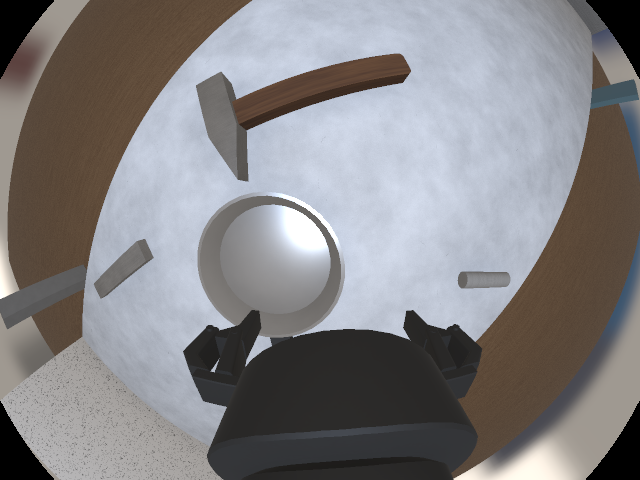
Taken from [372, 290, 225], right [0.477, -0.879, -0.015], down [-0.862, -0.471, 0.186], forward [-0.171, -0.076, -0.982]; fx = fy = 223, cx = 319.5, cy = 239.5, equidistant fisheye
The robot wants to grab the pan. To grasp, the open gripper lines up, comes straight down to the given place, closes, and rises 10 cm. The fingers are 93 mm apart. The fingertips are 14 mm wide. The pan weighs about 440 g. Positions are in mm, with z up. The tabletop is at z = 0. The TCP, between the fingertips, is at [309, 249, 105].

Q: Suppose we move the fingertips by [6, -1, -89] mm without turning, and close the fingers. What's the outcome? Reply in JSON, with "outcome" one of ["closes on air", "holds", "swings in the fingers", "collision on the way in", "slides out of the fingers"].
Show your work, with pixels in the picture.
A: Open fingertips: [287, 269] and [379, 269]
Their height above the table: 16 mm
Way in: clear.
The fingers overlap it by 18 mm from their tips.
Width at the pads: 9 mm
Once gripped, the pads press on it about 10° from head-on.
Weight: about 440 g
Center of mass: [272, 272], 68 mm horizontally from the middle of where it's gripped
That's more twist than the pads can resist.
Answer: {"outcome": "swings in the fingers"}

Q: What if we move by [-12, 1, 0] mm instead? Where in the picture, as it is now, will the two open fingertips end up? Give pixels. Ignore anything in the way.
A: [252, 331] and [393, 332]

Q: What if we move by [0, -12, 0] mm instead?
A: [277, 328] and [417, 325]

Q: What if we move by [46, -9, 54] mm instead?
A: [293, 315] and [509, 299]

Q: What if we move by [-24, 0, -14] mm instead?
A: [253, 332] and [379, 334]

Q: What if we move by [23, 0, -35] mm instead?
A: [284, 273] and [405, 273]

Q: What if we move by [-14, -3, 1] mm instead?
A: [256, 337] and [395, 338]

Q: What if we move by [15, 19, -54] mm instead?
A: [263, 262] and [375, 263]

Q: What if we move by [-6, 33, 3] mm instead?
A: [211, 304] and [358, 310]
